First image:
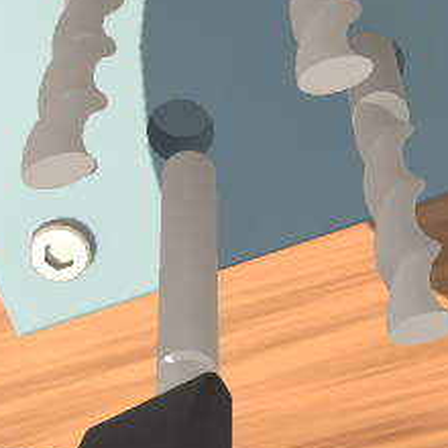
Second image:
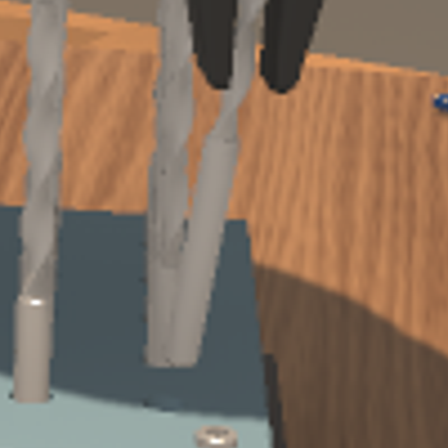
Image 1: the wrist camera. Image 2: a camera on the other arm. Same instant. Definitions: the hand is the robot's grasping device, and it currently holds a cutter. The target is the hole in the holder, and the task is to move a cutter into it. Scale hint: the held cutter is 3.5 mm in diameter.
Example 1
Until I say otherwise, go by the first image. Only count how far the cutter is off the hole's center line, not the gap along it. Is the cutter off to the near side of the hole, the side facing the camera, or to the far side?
far
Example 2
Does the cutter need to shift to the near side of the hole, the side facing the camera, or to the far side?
near
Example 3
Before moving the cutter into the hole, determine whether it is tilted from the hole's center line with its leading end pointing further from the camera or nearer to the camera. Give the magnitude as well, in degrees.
Nearer, 7 deg
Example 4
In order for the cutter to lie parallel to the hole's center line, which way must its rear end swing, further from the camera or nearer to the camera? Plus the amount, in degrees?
Nearer, 7 deg
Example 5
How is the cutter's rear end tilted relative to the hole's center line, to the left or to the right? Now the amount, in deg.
Right, 1 deg
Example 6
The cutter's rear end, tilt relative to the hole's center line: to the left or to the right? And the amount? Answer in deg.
Right, 1 deg
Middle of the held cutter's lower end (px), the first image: [189, 172]
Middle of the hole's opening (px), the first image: [180, 131]
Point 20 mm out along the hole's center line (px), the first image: [173, 253]
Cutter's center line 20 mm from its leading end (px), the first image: [188, 345]
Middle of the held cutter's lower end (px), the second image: [179, 361]
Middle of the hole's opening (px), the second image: [163, 403]
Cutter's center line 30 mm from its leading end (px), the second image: [236, 69]
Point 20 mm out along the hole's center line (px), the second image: [175, 208]
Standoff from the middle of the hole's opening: 4.4 mm
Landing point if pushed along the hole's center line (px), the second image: [176, 404]
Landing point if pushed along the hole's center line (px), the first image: [190, 147]
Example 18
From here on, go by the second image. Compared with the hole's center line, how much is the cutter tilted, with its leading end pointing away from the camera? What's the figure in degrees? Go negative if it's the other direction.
+2
